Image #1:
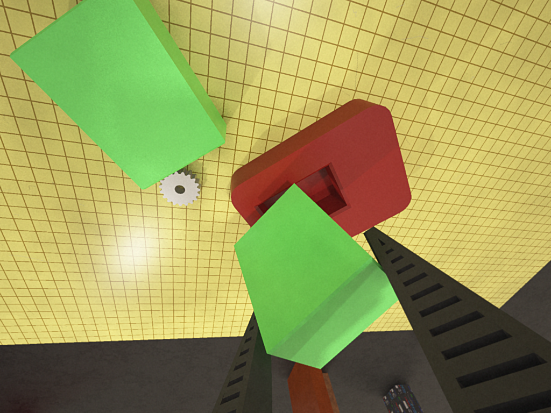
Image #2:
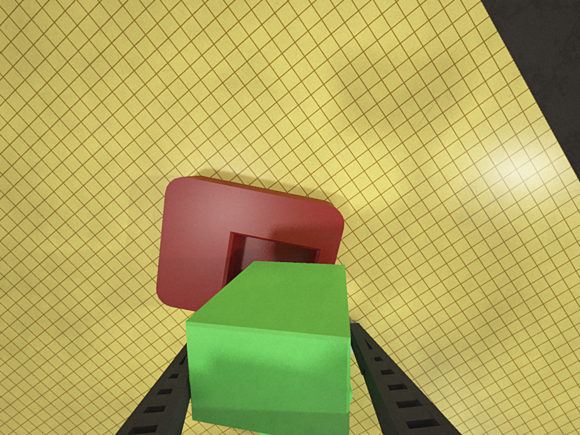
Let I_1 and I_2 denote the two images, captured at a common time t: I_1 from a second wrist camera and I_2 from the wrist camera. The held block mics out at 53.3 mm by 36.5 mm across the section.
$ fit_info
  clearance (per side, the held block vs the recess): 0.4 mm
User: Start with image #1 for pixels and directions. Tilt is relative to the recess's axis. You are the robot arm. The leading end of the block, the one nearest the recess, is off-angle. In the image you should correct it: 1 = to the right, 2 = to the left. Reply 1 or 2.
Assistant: 1

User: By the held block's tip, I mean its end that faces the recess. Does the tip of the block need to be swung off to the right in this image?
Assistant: Yes.

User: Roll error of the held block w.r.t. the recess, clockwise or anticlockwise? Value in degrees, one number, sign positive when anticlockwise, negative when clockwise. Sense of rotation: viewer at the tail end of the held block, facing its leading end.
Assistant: 13

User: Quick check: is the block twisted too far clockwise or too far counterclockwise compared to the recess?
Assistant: counterclockwise

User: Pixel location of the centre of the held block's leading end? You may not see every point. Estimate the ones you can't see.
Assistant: x=281, y=228

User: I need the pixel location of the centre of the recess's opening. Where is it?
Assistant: x=304, y=207

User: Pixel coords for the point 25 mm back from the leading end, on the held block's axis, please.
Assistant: x=297, y=252

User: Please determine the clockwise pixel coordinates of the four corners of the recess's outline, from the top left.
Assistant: x=257, y=207, x=329, y=166, x=348, y=206, x=283, y=241

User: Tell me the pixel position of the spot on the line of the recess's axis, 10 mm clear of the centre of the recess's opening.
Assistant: x=308, y=214

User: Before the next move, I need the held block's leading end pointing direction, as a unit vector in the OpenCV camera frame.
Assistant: [-0.33, -0.46, 0.83]

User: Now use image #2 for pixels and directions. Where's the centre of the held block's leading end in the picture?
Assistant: x=298, y=292

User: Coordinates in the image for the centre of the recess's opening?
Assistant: x=270, y=270

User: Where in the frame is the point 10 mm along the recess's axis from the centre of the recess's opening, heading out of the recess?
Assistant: x=268, y=277

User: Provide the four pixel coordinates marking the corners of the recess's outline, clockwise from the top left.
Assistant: x=233, y=234, x=317, y=251, x=305, y=304, x=224, y=288

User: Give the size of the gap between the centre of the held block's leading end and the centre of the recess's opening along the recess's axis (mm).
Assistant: 14 mm

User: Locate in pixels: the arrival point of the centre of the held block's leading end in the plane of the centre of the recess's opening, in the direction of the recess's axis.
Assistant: x=298, y=281

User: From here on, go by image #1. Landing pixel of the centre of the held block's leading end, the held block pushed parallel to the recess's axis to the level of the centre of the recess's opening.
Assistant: x=278, y=216

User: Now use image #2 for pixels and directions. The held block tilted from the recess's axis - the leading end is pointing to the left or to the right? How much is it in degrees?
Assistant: right, 10°
